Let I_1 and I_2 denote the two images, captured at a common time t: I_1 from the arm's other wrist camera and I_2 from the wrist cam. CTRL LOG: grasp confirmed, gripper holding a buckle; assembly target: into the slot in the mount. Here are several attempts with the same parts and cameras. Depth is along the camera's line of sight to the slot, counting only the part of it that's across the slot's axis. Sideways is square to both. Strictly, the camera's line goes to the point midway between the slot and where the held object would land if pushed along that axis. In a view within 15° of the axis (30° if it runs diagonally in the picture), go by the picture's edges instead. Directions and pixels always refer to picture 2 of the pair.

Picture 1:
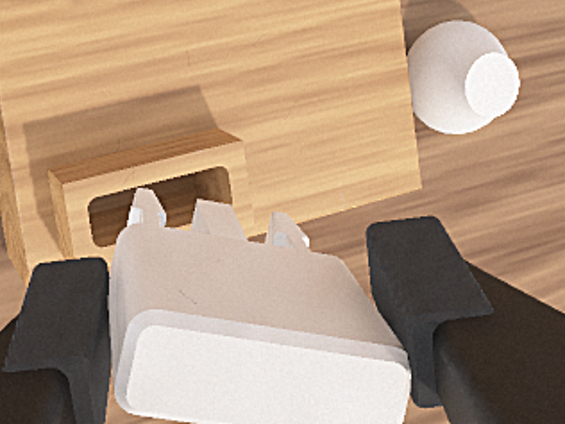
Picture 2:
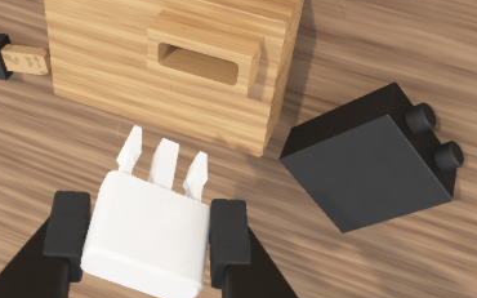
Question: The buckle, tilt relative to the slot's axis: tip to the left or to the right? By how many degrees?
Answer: 13° left
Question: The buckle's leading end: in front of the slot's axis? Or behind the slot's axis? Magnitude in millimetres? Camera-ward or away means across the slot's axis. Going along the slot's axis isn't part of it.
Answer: 4.6 mm behind
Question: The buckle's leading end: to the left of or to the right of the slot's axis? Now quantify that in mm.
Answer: 4.7 mm right

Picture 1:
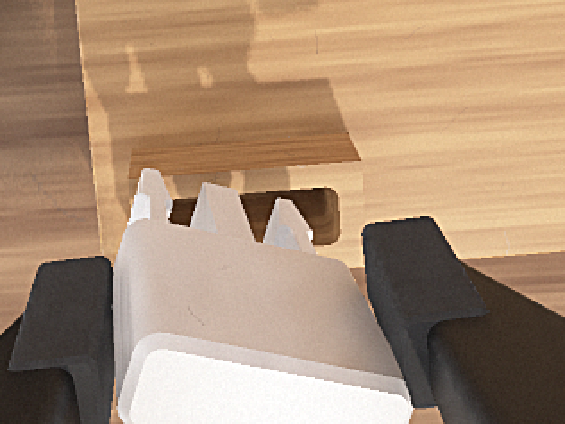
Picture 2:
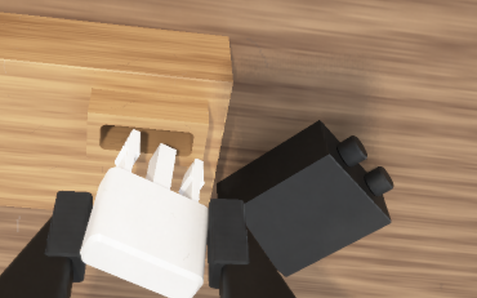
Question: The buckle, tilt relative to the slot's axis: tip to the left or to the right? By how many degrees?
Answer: 5° right
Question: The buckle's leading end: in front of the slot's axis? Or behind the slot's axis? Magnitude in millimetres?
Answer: 3.2 mm behind
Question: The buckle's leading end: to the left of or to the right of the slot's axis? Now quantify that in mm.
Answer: 4.4 mm right
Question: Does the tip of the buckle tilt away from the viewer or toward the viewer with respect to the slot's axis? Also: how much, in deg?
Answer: 2° away

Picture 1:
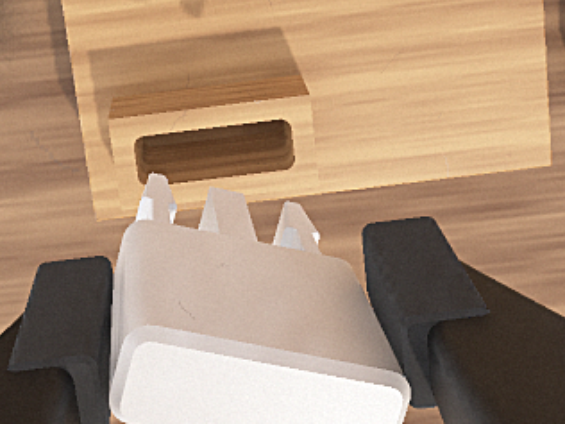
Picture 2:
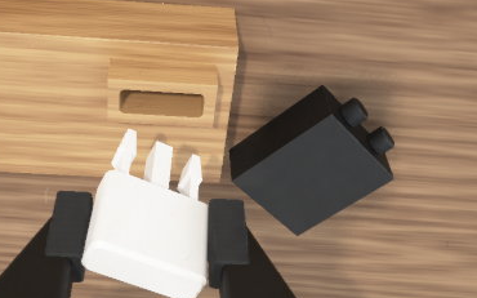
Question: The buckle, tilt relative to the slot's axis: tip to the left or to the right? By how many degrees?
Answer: 3° right
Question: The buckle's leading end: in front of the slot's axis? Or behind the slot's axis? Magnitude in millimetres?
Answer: 0.0 mm
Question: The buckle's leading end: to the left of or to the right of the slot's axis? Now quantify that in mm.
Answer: 0.0 mm
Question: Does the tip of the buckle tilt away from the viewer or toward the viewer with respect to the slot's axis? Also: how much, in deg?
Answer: 0°
